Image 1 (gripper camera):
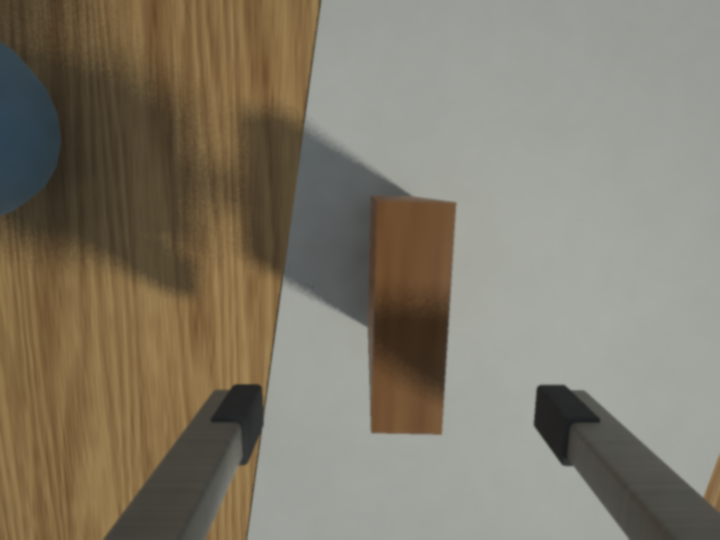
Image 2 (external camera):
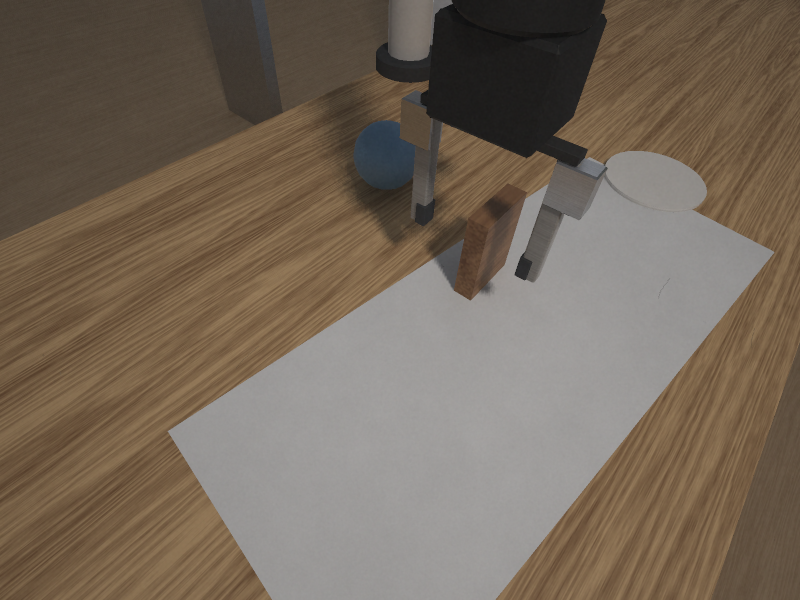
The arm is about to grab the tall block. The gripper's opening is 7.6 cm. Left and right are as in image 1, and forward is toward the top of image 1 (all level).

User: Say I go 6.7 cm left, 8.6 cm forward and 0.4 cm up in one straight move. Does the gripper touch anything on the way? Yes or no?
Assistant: Yes
